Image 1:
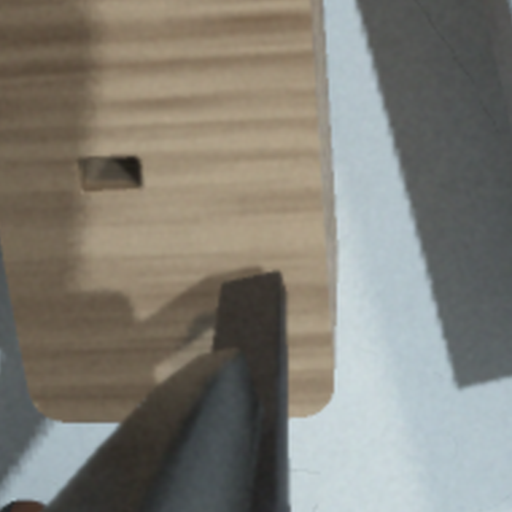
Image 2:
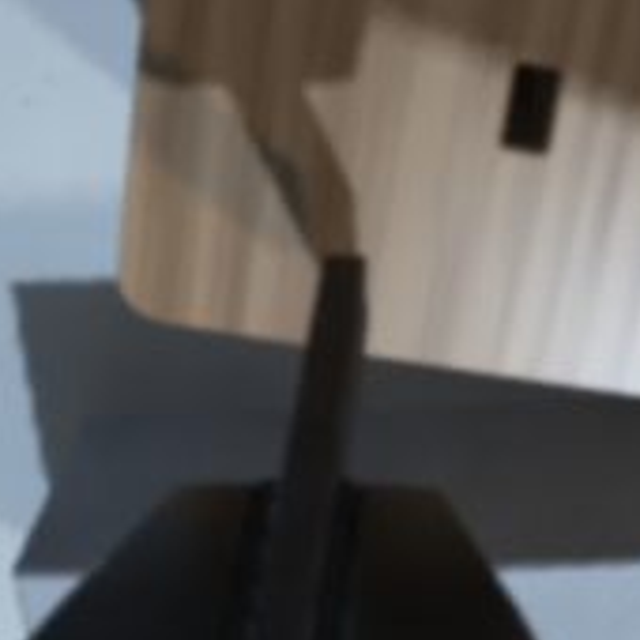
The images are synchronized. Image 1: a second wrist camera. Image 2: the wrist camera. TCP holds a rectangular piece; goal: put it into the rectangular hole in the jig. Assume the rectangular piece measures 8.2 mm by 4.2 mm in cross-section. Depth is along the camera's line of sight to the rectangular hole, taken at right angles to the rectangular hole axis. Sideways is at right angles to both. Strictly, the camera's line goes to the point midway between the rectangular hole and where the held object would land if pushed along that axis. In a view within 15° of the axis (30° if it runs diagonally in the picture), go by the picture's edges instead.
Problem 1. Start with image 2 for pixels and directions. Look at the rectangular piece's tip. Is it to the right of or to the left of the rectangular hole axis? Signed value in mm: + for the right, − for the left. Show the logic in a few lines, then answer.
Tip at (346, 290), rectangular hole at (530, 108)
Gap along the axis ≈ 6.3 mm
Pushed straight in, it lands at (350, 266)
Its miss has a component of 175.9 px to the left
Scale that way ≈ 10.32 px/mm
Offset = 175.9 / 10.32 = 17.0 mm
So: -17.0

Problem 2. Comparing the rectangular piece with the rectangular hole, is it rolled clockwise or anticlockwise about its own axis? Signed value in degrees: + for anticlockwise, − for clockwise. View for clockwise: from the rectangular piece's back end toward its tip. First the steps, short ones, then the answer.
Across its tip, its midline runs from (328, 290) to (363, 290)
Matched to the rectangular hole, that would run from (329, 288) to (363, 293)
So it's rolled about 10° anticlockwise
So: 10

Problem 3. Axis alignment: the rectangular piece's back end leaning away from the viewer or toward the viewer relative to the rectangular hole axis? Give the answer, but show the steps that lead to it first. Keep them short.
If it were straight, the rectangular piece would be seen about 23° from end-on
It's seen about 27° from end-on
Its back end leans 27 - 23 = 4° away from the viewer, so its tip points toward the viewer
So: away

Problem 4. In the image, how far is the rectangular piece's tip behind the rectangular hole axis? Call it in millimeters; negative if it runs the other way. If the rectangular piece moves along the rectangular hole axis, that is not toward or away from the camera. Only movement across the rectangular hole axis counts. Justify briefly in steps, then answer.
Image 2: tip at (346, 290), rectangular hole at (530, 108)
Image 1: tip at (253, 289), rectangular hole at (109, 175)
Let g be the gap along the axis, d the offset away from image 2's camera, and s the offset to the right in image 2
s ≈ -17.0 mm
In image 2 it looks 13.6 mm out along the axis: 0.27 g + 0.94 d + 0.22 s = 13.6
In image 1 it looks 1.1 mm out along the axis: 0.37 g - 0.7 d - 0.61 s = 1.1
Solving: g = 6.4 mm, d = 16.6 mm
So: 16.6
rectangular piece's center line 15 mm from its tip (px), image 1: (250, 340)
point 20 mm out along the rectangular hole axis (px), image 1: (71, 227)
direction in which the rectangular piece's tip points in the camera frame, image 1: [-0.06, -0.33, 0.94]
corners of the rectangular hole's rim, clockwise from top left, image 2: (515, 61), (562, 69), (545, 153), (499, 146)
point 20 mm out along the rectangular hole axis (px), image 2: (543, 173)
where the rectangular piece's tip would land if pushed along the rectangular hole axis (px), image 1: (258, 270)
